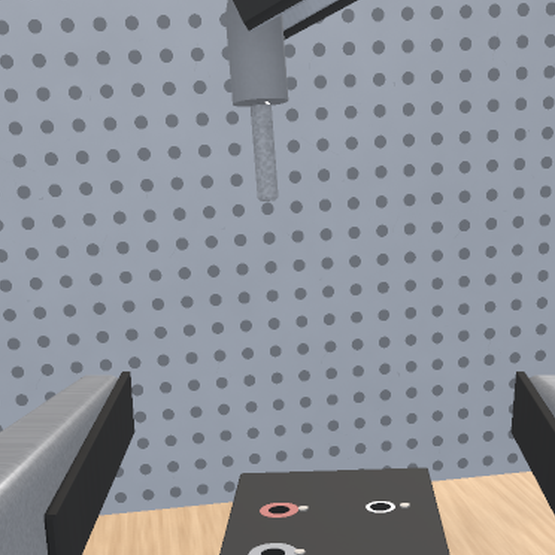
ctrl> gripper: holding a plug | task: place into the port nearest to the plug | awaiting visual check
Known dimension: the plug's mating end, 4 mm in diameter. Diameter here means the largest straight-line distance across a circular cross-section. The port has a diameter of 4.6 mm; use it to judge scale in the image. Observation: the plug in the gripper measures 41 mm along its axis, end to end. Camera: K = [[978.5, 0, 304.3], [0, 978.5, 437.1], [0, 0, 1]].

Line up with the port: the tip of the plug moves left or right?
left
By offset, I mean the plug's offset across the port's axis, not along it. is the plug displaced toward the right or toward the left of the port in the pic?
toward the right
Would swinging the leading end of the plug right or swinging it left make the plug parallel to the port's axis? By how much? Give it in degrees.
left, 1°
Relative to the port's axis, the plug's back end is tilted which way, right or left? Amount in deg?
left, 1°
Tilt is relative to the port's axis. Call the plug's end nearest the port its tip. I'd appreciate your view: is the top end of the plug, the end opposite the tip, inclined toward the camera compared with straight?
No
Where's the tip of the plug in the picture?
x=268, y=200
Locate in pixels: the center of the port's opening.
x=279, y=510
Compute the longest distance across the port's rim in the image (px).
22 px
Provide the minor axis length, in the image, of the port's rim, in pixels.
8 px
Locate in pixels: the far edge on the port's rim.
x=278, y=505
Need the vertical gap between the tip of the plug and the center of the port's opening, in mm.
63.6 mm
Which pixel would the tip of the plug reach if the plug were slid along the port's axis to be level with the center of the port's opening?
x=285, y=507
